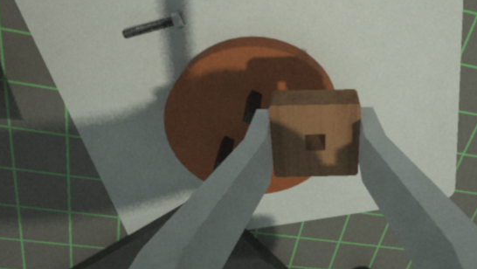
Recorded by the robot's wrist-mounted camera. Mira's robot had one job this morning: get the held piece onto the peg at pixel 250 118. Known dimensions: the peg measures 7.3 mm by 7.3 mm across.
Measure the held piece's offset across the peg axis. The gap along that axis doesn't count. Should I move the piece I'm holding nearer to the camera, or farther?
I should move it farther.
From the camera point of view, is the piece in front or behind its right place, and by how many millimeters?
In front, 22 mm
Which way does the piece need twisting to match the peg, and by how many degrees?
Clockwise, 32°
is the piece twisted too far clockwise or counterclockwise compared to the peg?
counterclockwise
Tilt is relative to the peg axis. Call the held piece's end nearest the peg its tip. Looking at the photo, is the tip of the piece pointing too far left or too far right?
It's pointing too far right.
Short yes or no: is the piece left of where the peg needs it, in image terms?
No
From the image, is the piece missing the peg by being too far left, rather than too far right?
No
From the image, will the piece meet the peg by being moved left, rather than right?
Yes
